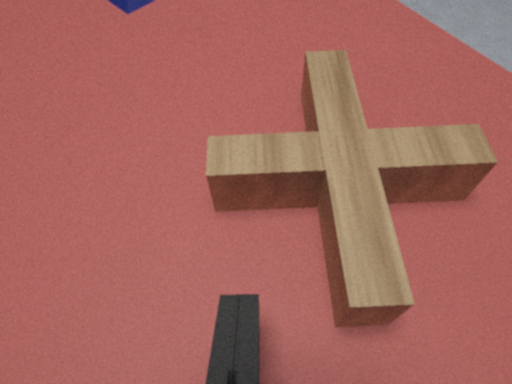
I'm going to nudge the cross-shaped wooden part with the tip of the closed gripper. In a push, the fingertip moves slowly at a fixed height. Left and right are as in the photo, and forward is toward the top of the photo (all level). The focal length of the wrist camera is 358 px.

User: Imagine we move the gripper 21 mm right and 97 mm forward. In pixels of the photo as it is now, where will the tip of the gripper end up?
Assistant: (282, 121)

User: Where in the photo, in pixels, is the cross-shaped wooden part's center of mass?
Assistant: (341, 169)

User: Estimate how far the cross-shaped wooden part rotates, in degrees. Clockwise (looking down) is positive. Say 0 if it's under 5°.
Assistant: 28
